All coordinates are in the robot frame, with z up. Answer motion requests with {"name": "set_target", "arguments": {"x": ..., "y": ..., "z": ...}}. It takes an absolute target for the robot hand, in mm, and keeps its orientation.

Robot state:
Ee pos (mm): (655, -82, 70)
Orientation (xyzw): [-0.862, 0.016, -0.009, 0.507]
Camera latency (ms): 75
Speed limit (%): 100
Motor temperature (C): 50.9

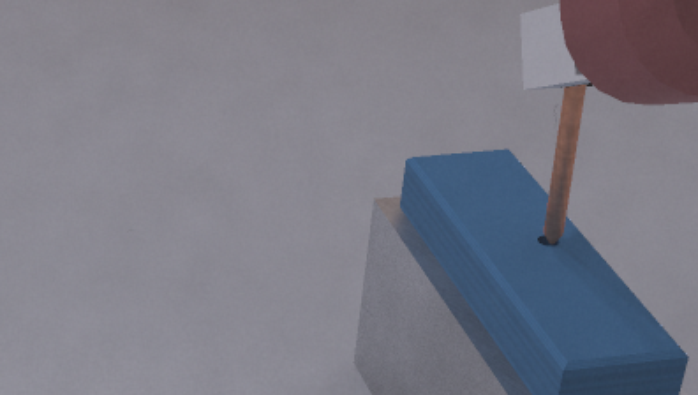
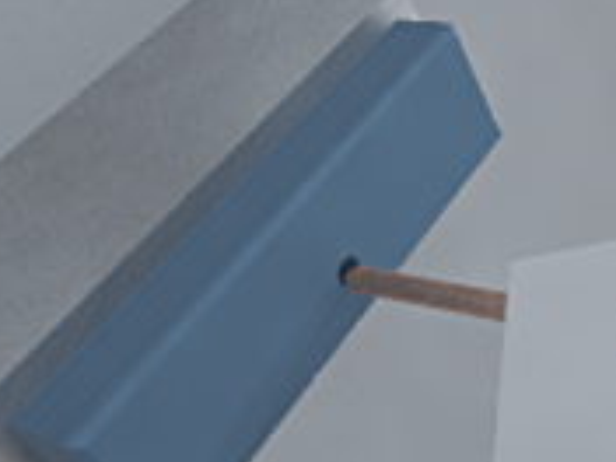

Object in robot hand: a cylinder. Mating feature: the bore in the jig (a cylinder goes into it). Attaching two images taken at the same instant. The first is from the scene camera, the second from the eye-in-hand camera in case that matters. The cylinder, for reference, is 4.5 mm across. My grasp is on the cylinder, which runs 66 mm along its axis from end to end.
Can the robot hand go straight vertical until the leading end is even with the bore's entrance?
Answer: {"name": "set_target", "arguments": {"x": 655, "y": -82, "z": 70}}
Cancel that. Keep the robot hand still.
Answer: {"name": "set_target", "arguments": {"x": 655, "y": -82, "z": 70}}
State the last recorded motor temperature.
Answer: 50.9 C
